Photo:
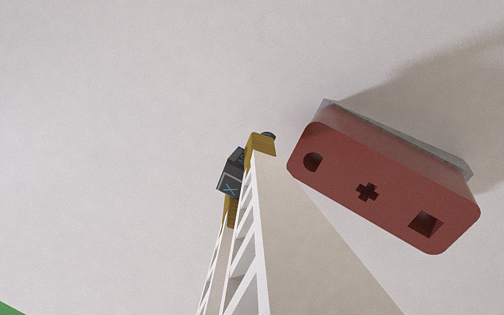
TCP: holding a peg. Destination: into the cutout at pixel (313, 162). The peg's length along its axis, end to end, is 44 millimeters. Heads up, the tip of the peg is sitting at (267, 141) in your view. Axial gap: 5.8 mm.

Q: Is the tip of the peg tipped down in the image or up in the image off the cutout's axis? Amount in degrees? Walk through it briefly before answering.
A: Tip at (267, 141)
30 mm back along its center line: (249, 168)
If it were straight, that would be at (241, 164)
The difference has a component of 2.2 px down in the image
At about 2.31 px/mm, that's 2.2 / 2.31 = 1.0 mm
Its rear end leans asin(1.0 / 30) = 2° that way, so its tip points up in the image
=> up, 2°
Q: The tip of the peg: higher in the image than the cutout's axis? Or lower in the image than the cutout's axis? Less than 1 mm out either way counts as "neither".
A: higher
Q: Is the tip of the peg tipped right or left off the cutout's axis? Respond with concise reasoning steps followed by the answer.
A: Tip at (267, 141)
30 mm back along its center line: (249, 168)
If it were straight, that would be at (241, 164)
The difference has a component of 7.5 px right
At about 2.36 px/mm, that's 7.5 / 2.36 = 3.2 mm
Its rear end leans asin(3.2 / 30) = 6° that way, so its tip points left
=> left
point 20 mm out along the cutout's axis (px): (303, 179)
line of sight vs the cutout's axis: 25°
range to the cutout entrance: 14.8 cm
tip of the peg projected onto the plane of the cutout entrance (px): (271, 137)
